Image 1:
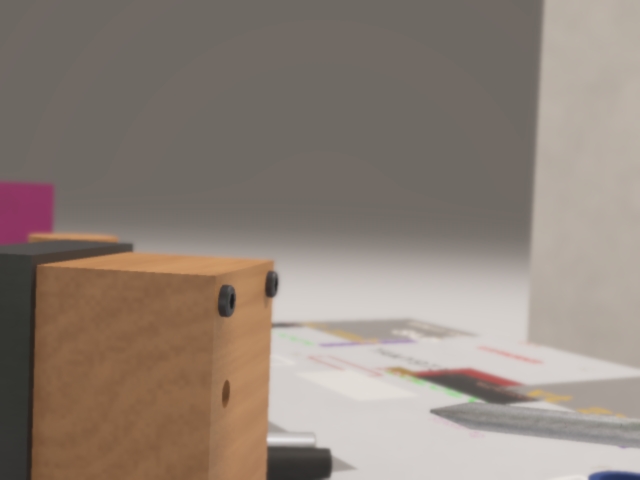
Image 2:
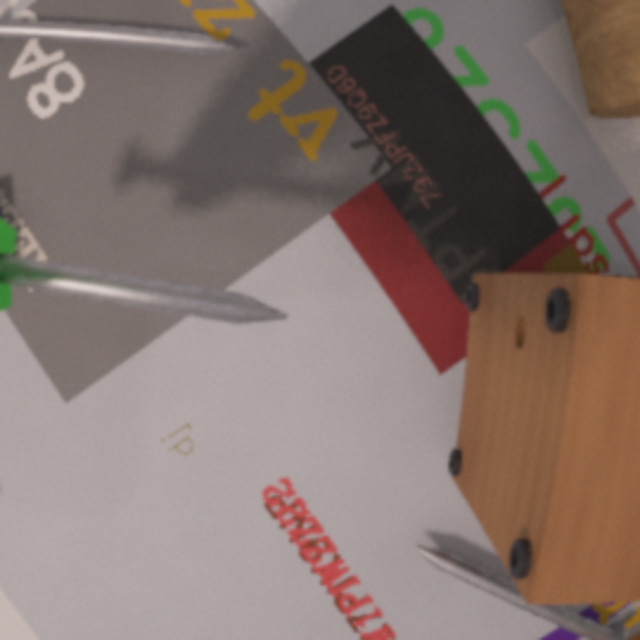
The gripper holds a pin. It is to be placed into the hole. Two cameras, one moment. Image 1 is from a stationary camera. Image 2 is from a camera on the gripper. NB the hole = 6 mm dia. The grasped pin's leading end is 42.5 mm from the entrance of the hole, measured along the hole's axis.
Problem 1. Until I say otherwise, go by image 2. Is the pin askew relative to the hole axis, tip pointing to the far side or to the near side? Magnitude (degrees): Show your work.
Tip at (287, 316)
50 mm back along its center line: (28, 273)
If it were straight, that would be at (25, 299)
The difference has a component of 0.3 px to the near side
At about 2.22 px/mm, that's 0.3 / 2.22 = 0.1 mm
Its tail end leans asin(0.1 / 50) = 0° that way
Answer: 0°
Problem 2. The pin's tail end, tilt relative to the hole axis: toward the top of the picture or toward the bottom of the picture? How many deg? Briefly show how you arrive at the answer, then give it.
Tip at (287, 316)
50 mm back along its center line: (28, 273)
If it were straight, that would be at (25, 299)
The difference has a component of 26.1 px toward the top of the picture
At about 5.15 px/mm, that's 26.1 / 5.15 = 5.1 mm
Its tail end leans asin(5.1 / 50) = 6° that way, so its tip points toward the bottom of the picture
Answer: 6° up
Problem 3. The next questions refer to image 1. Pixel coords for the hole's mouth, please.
(225, 393)
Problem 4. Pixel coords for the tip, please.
(430, 410)
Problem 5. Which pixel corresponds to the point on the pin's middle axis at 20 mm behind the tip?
(531, 422)
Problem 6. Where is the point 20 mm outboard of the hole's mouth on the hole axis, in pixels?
(320, 401)
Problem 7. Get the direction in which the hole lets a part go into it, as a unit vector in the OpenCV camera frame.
[-0.98, -0.05, 0.18]
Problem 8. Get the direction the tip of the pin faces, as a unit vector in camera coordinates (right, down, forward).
[-0.96, -0.06, 0.28]
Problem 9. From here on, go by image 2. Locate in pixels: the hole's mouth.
(520, 332)
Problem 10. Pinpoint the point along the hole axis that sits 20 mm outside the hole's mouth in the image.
(413, 325)
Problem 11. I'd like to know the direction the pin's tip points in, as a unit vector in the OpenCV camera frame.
[0.96, 0.16, -0.22]
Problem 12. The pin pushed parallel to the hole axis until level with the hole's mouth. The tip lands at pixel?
(520, 332)
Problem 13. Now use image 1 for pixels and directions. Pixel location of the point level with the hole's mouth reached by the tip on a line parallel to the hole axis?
(225, 394)
